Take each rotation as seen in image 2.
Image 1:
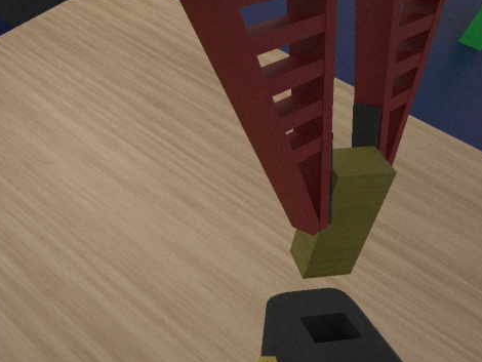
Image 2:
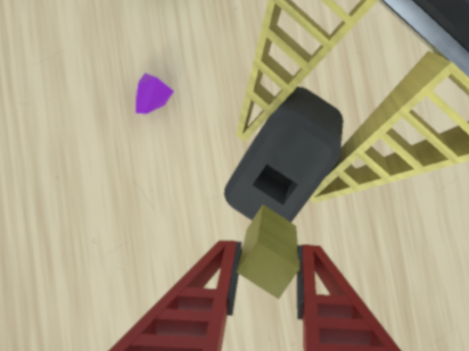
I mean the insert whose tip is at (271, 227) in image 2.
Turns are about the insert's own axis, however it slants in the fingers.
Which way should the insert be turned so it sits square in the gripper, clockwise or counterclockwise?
Counterclockwise
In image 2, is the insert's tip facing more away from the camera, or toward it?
Away
